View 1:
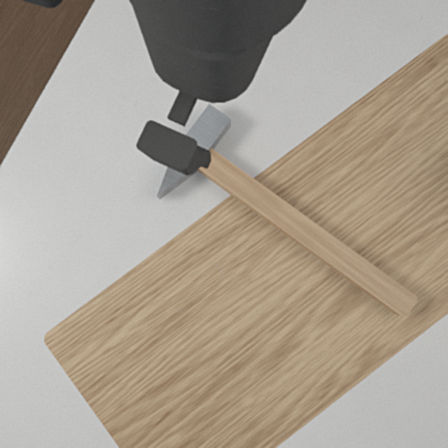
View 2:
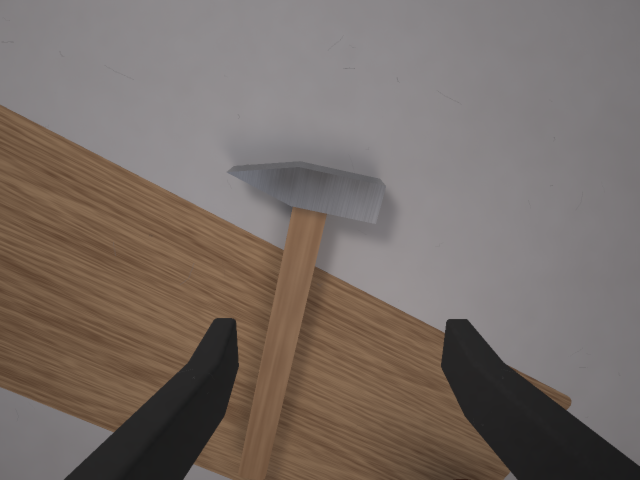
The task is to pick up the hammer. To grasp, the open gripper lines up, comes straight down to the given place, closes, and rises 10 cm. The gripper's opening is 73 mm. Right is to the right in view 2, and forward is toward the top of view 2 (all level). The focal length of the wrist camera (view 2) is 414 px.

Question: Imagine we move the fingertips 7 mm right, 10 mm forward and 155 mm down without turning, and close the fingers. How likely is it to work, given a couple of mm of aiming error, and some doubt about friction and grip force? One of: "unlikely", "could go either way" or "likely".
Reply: could go either way
